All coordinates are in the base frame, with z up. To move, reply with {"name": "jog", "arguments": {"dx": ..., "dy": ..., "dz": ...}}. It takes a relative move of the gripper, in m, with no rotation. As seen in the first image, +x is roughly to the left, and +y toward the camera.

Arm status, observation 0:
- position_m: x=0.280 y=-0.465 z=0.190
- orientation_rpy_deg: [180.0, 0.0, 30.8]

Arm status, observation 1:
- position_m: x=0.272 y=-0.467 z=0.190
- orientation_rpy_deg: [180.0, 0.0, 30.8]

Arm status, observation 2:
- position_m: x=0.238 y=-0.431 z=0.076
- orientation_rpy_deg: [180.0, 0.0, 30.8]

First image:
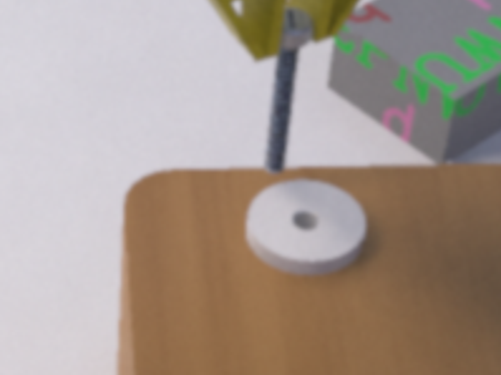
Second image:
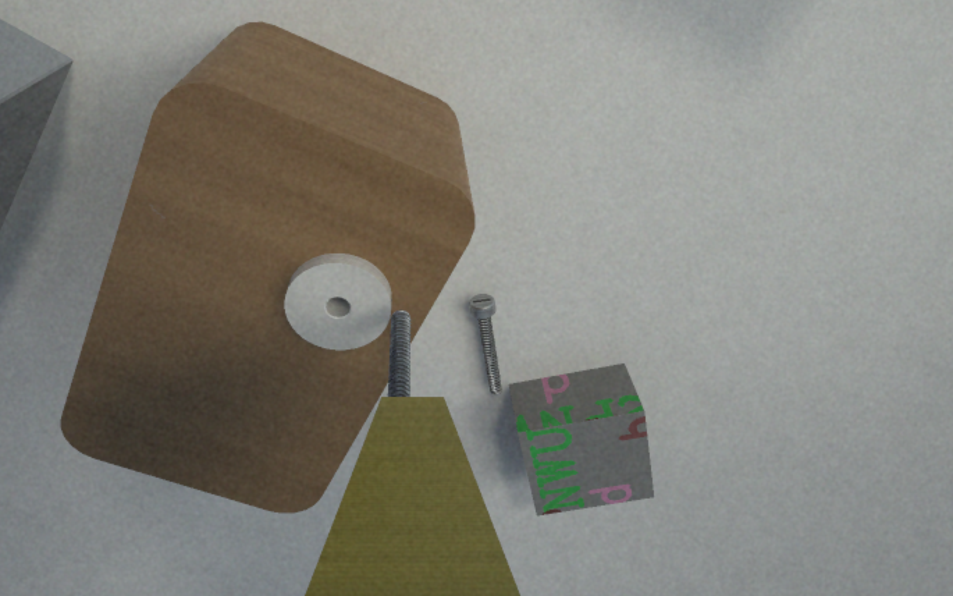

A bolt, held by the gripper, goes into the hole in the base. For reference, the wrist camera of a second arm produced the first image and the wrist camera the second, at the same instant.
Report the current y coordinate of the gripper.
-0.431 m
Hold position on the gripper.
{"name": "jog", "arguments": {"dx": 0.000, "dy": 0.000, "dz": 0.000}}
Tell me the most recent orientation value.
[180.0, 0.0, 30.8]
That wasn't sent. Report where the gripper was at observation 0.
x=0.280 y=-0.465 z=0.190
